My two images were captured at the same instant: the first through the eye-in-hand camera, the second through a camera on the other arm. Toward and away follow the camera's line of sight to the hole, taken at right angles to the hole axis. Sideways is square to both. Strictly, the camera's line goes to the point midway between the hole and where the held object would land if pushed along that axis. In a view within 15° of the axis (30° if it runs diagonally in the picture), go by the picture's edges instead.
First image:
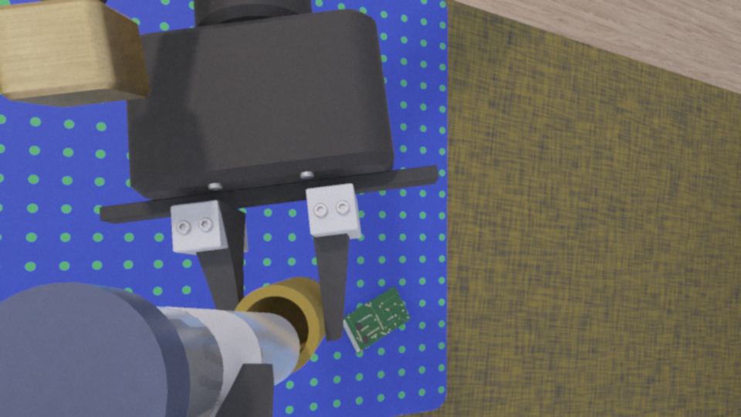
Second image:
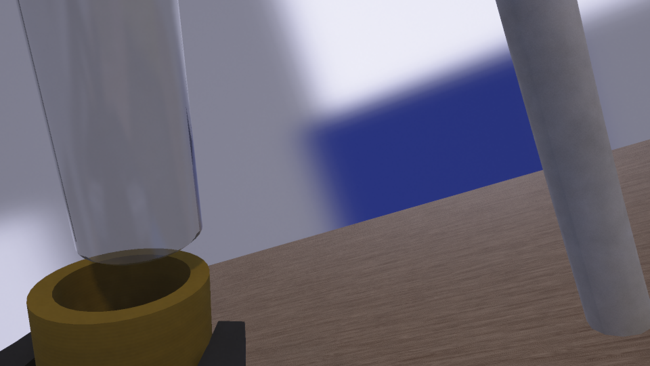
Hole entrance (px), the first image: (274, 330)
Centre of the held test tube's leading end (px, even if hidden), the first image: (265, 349)
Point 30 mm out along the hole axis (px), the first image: (250, 349)
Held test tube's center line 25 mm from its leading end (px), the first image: (243, 354)
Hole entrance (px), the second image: (125, 278)
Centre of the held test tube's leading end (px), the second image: (142, 236)
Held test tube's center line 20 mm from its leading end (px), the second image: (126, 141)
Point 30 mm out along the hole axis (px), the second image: (111, 125)
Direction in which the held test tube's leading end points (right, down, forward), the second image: [-0.01, 0.93, 0.37]
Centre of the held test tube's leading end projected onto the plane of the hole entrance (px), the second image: (145, 269)
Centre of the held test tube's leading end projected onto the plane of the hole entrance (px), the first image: (270, 344)
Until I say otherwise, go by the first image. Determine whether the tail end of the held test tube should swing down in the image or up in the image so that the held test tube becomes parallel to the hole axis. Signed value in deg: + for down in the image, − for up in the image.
9
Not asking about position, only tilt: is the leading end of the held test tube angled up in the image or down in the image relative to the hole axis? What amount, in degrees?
9° down
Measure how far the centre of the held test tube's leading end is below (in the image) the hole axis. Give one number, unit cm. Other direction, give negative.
0.5
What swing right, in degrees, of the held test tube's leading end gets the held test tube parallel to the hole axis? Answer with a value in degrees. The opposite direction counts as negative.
0
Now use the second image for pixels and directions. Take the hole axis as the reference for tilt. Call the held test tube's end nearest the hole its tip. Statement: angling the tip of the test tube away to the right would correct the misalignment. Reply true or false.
false
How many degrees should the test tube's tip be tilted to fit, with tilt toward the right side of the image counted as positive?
-4°
